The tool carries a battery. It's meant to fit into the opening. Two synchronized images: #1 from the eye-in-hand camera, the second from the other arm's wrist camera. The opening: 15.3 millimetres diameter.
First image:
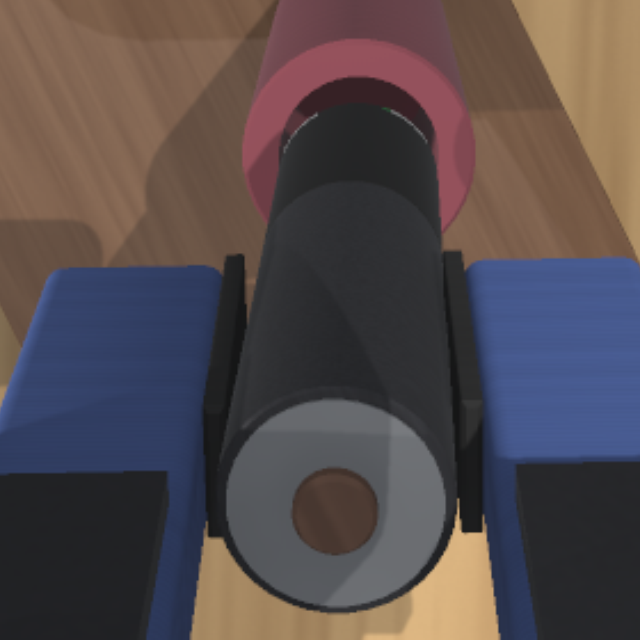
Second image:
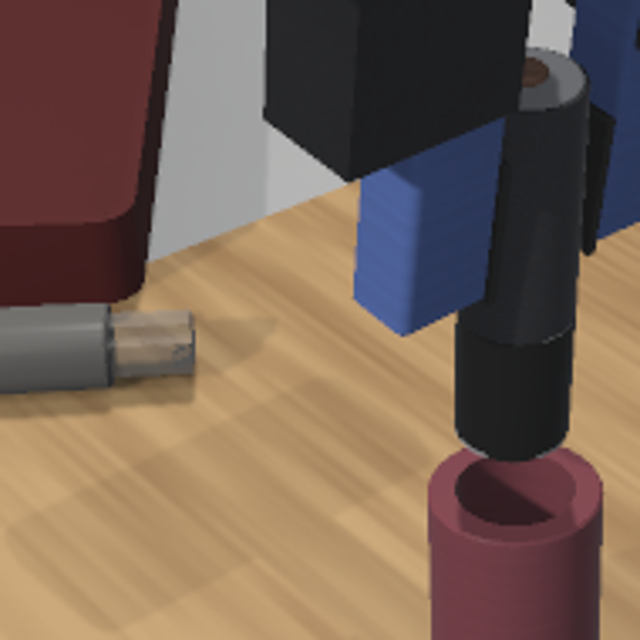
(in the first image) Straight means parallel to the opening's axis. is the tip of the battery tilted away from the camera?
no
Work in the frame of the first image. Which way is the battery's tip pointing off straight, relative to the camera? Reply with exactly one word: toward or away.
toward
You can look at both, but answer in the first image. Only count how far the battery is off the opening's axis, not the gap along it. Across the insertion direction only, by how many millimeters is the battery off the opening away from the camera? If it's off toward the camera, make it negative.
-0.7 mm
